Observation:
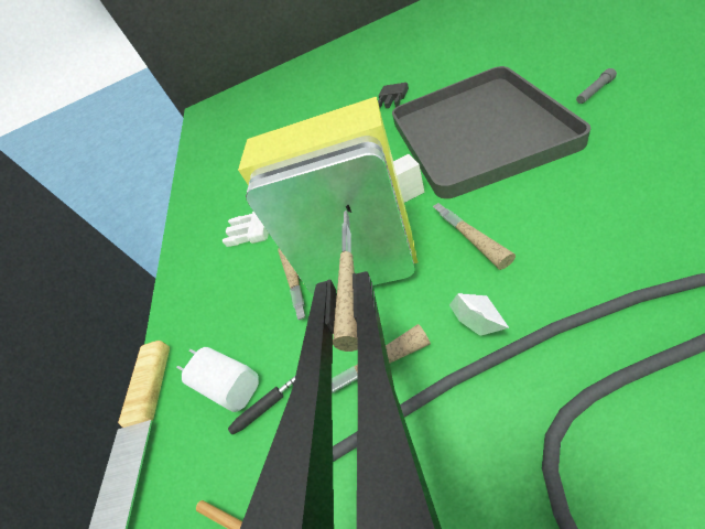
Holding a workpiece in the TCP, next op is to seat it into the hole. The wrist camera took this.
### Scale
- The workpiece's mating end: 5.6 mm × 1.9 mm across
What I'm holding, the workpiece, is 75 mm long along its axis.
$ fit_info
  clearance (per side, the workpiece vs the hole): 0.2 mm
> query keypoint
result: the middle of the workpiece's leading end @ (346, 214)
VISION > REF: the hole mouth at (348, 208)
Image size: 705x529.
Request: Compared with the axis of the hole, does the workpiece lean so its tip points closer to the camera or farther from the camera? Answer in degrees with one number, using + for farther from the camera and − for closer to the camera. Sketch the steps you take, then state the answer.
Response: Tip at (346, 214)
50 mm back along its center line: (346, 292)
If it were straight, that would be at (349, 289)
The difference has a component of 2.5 px farther from the camera
At about 1.35 px/mm, that's 2.5 / 1.35 = 1.9 mm
Its tail end leans asin(1.9 / 50) = 2° that way, so its tip points closer to the camera
So: -2
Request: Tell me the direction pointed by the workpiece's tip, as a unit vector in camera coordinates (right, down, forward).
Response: [-0.02, -0.78, 0.62]
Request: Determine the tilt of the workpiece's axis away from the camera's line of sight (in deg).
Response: 43
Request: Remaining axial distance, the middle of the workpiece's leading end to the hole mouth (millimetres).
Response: 3.9 mm
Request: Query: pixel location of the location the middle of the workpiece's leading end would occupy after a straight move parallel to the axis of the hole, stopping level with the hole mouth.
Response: (346, 209)
